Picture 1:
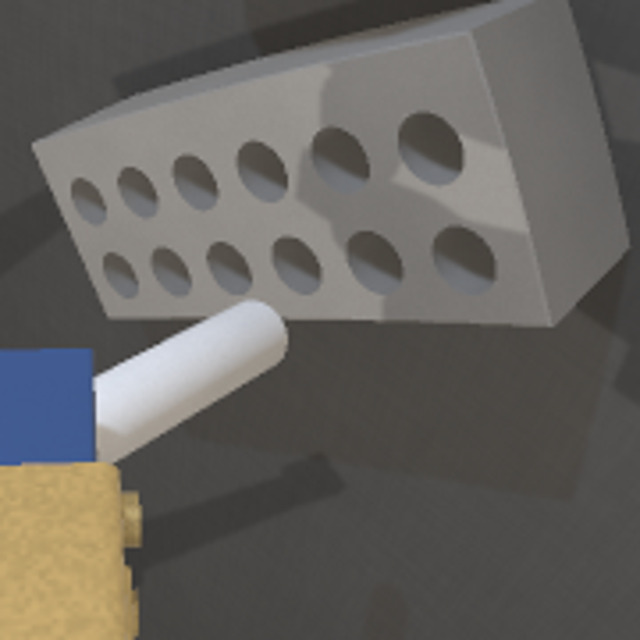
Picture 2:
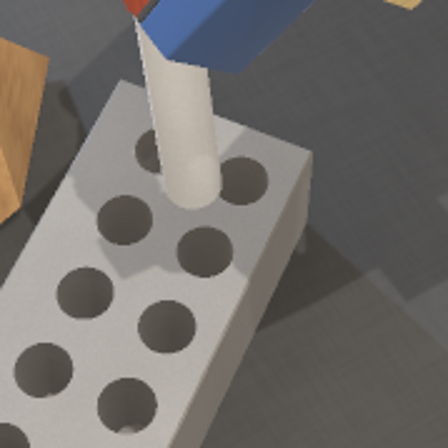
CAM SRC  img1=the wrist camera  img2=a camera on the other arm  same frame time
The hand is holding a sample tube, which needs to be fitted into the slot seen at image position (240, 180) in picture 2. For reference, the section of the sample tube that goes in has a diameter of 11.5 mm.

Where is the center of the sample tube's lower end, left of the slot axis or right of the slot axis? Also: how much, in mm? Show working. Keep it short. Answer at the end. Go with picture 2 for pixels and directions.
Tip at (193, 189), slot at (240, 180)
Gap along the axis ≈ 29.8 mm
Pushed straight in, it lands at (197, 254)
Its miss has a component of 45.0 px left
Scale that way ≈ 4.47 px/mm
Offset = 45.0 / 4.47 = 10.1 mm
So: Left, 10.1 mm
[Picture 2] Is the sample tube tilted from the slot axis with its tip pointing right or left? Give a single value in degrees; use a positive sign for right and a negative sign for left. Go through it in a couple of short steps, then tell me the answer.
Tip at (193, 189)
30 mm back along its center line: (177, 84)
If it were straight, that would be at (189, 109)
The difference has a component of 11.5 px left
At about 5.43 px/mm, that's 11.5 / 5.43 = 2.1 mm
Its back end leans asin(2.1 / 30) = 4° that way, so its tip points right
So: 4
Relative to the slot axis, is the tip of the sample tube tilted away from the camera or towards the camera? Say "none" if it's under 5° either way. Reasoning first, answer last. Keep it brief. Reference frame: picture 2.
If it were straight, the sample tube would be seen about 29° from end-on
It's seen about 41° from end-on
Its back end leans 41 - 29 = 12° away from the camera, so its tip points towards the camera
So: Towards
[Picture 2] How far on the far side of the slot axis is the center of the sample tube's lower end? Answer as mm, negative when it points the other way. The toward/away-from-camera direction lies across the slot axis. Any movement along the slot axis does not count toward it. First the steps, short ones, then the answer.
Picture 2: tip at (193, 189), slot at (240, 180)
Picture 1: tip at (261, 332), slot at (463, 261)
Let g be the gap along the axis, d the offset away from picture 2's camera, and s the offset to the right in picture 2
s ≈ -10.1 mm
In picture 2 it looks -1.7 mm out along the axis: 0.49 g + 0.87 d + 0.03 s = -1.7
In picture 1 it looks 32.8 mm out along the axis: 0.65 g - 0.76 d + 0.06 s = 32.8
Solving: g = 29.9 mm, d = -18.4 mm
So: -18.4
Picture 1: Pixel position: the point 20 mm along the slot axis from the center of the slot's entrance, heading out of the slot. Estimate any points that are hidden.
(398, 313)
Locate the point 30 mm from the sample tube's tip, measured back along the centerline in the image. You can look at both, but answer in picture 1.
(137, 401)
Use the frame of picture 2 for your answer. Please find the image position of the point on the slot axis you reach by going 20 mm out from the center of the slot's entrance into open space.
(241, 134)
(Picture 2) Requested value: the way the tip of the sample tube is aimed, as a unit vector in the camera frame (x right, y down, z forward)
[0.08, 0.61, 0.79]
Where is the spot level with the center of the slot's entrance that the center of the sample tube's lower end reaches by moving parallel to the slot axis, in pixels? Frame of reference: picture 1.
(366, 257)
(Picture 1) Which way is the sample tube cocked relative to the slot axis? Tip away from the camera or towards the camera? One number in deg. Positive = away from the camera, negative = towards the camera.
11
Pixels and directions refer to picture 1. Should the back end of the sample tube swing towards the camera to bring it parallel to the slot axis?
No
